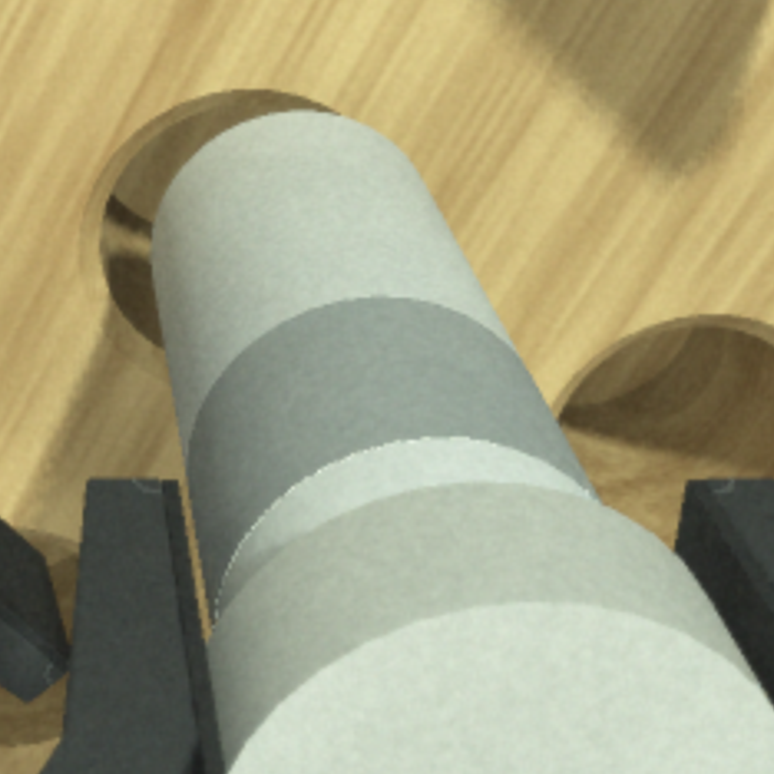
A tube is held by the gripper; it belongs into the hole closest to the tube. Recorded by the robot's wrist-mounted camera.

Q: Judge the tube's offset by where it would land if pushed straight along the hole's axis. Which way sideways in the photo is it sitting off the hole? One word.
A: right

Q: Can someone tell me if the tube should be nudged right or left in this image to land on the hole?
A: It should be nudged left.
